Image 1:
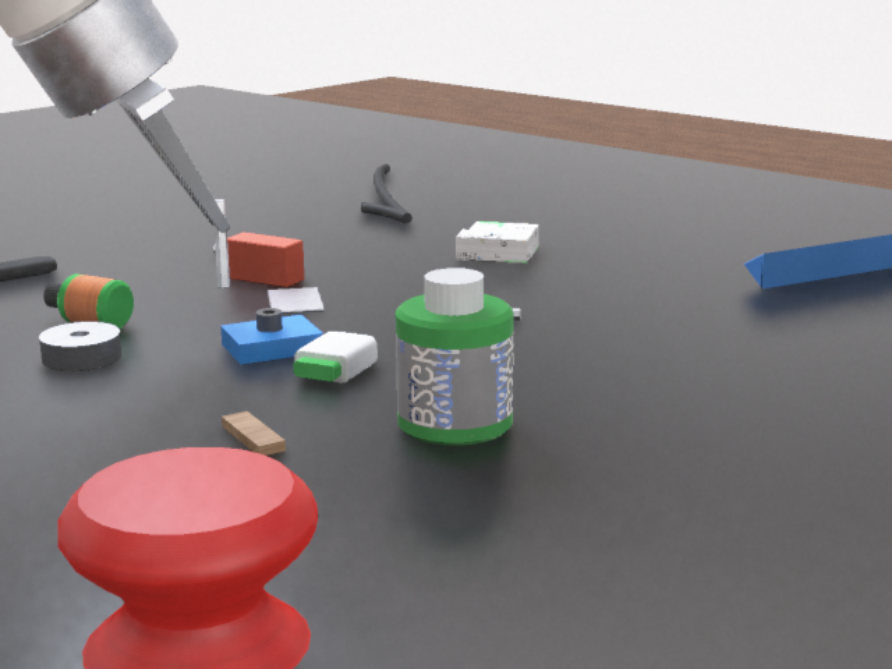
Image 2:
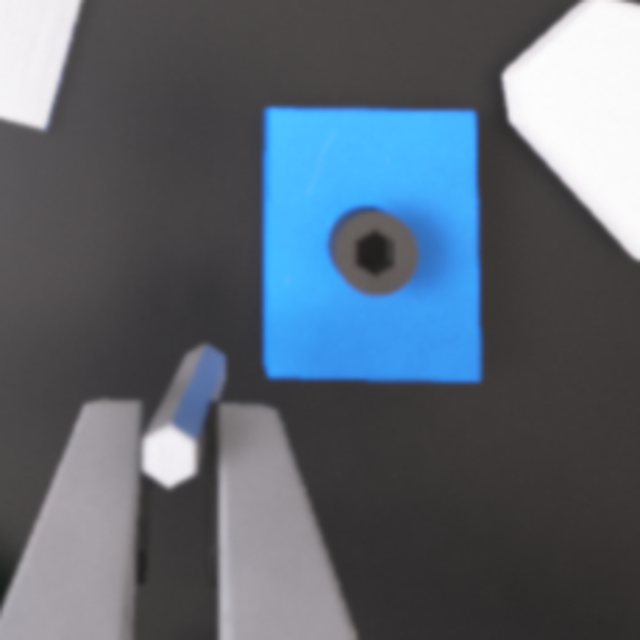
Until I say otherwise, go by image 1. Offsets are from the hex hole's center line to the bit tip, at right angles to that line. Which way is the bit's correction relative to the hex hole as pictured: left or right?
Right

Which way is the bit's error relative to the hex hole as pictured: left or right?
Left

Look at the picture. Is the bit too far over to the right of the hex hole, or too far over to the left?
left

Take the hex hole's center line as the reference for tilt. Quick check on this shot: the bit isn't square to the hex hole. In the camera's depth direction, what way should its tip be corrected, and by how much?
Away from the camera, 6.1°

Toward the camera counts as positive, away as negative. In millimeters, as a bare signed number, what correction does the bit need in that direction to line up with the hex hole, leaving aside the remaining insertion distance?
19.0
